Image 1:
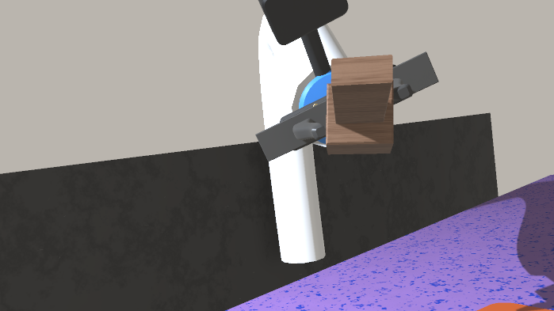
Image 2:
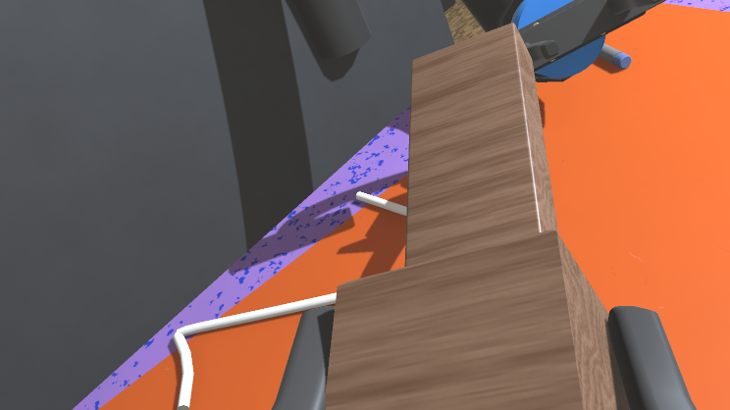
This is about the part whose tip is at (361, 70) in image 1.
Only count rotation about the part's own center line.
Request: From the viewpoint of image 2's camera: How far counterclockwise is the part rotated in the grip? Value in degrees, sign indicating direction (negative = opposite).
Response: +25
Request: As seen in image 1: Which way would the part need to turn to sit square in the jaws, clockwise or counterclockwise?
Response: Counterclockwise
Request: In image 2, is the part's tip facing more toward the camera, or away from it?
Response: Away
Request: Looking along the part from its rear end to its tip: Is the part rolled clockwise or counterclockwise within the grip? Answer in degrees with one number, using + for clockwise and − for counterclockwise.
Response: -25
